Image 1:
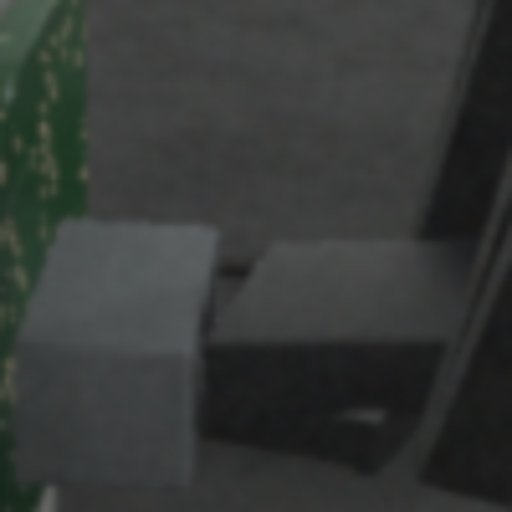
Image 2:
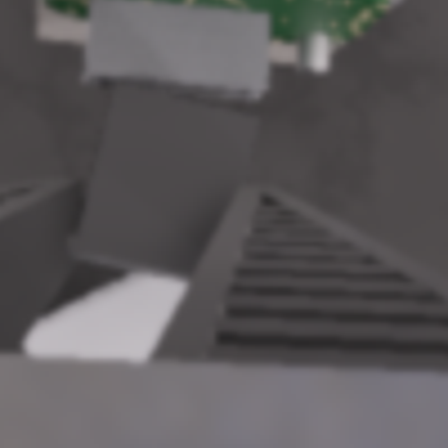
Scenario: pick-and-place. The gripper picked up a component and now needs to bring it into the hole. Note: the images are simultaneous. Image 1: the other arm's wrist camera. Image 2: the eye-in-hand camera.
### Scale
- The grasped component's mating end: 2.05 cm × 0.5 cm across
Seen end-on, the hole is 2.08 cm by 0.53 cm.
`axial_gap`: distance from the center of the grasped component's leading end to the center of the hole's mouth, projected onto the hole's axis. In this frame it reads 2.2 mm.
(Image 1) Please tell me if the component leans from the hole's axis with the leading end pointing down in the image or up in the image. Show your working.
Leading end at [240, 325]
10 mm back along its center line: [392, 322]
If it were straight, that would be at [394, 332]
The difference has a component of 9.6 px up in the image
At about 15.44 px/mm, that's 9.6 / 15.44 = 0.6 mm
Its tail end leans asin(0.6 / 10) = 3° that way, so its leading end points down in the image
=> down
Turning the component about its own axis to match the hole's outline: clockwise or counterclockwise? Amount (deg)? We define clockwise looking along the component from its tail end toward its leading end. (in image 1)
counterclockwise, 1°
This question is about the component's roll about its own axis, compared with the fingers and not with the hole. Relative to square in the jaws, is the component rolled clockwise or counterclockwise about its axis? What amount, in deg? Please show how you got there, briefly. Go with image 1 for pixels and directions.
Across its leading end, its midline runs from [237, 288] to [244, 361]
Square in the fingers, that would run from [235, 292] to [246, 357]
So it's rolled about 14° clockwise
=> clockwise, 14°
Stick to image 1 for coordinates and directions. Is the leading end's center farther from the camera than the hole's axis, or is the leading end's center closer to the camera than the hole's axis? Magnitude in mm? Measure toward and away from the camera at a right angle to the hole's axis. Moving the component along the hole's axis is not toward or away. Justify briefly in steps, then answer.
Image 1: leading end at [240, 325], hole at [204, 352]
Image 2: leading end at [186, 102], hole at [173, 87]
Let g be the gap along the axis, d the offset away from image 1's camera, and s the offset downward in image 1
s ≈ -1.9 mm
In image 1 it looks 2.3 mm out along the axis: 1.0 g + 0.06 d = 2.3
In image 2 it looks 1.9 mm across the axis (right is positive): 0.9 d - 0.43 s = 1.9
Solving: g = 2.2 mm, d = 1.2 mm
=> farther, 1.2 mm
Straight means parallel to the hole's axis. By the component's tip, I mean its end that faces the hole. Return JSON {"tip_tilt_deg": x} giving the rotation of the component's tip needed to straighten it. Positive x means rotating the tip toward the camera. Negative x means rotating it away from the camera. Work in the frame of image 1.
{"tip_tilt_deg": 11}
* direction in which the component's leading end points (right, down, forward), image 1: [-0.99, 0.01, 0.16]
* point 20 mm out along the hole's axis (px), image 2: [163, 231]
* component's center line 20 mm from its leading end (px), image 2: [154, 242]
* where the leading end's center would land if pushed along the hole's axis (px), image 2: [187, 86]
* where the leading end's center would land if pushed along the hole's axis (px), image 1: [206, 323]
